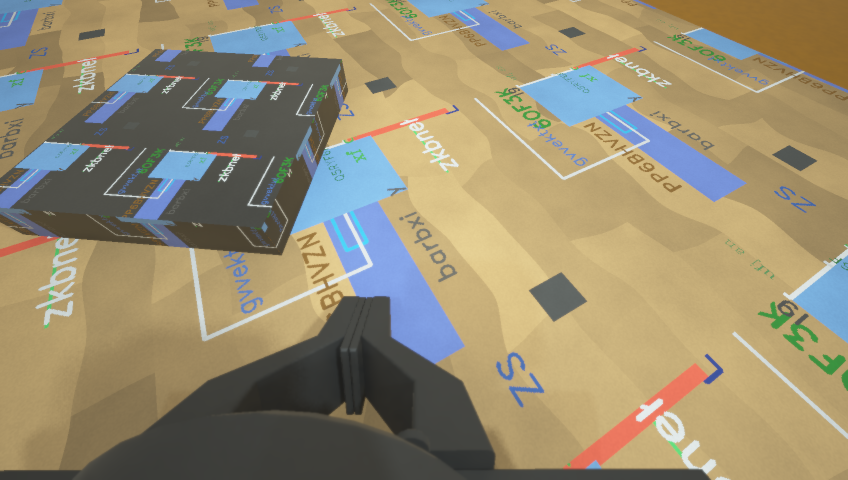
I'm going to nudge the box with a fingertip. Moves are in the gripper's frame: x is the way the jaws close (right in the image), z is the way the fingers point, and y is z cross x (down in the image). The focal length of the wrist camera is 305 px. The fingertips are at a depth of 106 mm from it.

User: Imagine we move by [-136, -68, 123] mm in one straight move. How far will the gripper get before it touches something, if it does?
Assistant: About 18 mm
